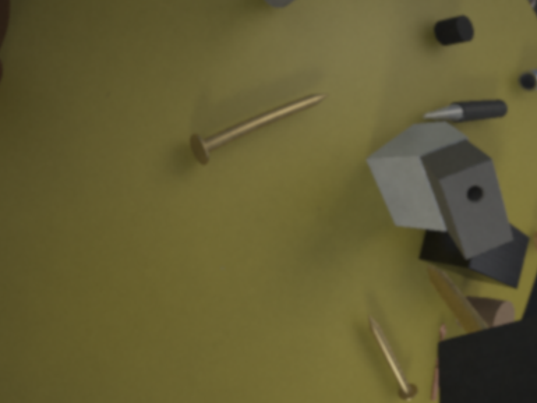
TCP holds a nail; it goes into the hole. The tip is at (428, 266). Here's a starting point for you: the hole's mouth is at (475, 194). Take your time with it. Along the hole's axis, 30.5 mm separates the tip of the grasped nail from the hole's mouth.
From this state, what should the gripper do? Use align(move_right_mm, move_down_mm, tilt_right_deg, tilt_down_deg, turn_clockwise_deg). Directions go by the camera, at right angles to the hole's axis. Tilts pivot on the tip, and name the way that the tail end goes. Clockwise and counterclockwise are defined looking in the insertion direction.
align(26.1, -11.7, -6, 2, 0)
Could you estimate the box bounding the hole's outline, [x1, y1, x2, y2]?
[466, 186, 483, 202]
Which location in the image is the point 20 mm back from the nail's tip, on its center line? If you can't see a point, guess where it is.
(452, 297)
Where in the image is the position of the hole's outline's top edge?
(475, 186)
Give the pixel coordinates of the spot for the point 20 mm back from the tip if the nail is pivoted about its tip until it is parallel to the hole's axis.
(445, 301)
